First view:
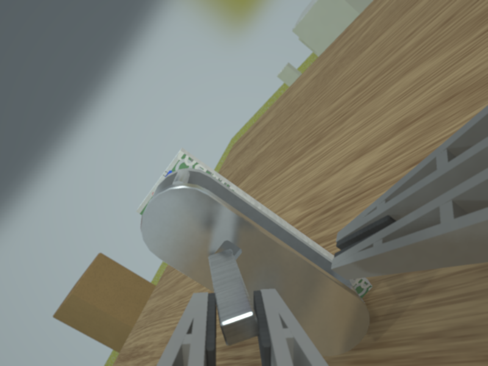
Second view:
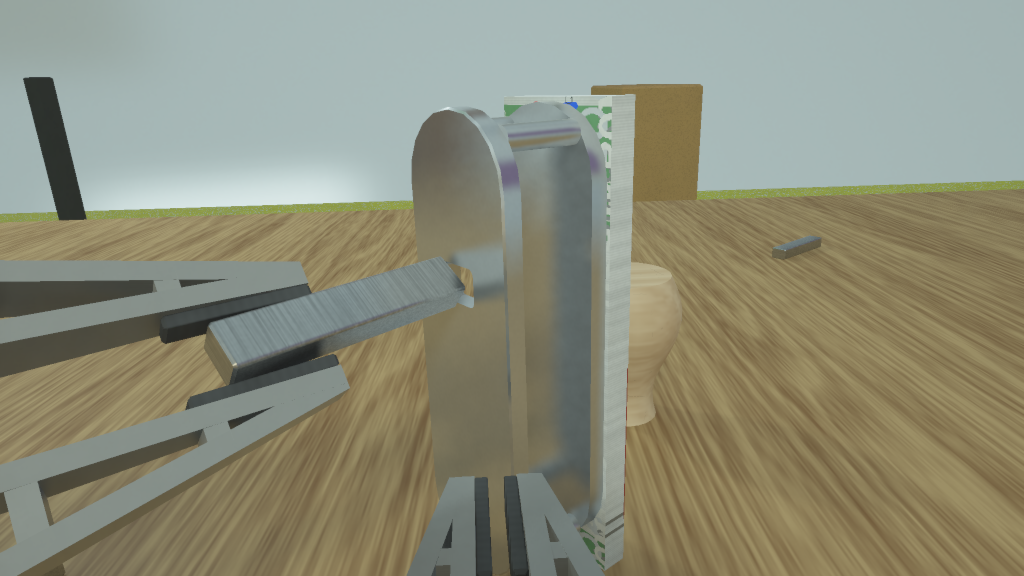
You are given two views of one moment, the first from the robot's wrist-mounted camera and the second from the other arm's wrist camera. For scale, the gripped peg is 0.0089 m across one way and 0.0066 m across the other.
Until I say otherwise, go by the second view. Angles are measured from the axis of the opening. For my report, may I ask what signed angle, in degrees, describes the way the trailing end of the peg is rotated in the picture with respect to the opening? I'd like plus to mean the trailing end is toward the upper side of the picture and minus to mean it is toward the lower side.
-3.2°
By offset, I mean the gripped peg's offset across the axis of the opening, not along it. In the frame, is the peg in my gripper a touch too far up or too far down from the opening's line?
up
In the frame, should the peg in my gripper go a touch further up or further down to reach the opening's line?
down
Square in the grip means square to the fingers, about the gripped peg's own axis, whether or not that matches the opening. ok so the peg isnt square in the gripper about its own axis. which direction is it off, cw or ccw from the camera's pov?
ccw
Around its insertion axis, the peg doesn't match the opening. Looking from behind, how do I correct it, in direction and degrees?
Counter-clockwise by 37.3°
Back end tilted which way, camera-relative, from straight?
Toward the camera.
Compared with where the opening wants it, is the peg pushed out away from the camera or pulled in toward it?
Pushed out
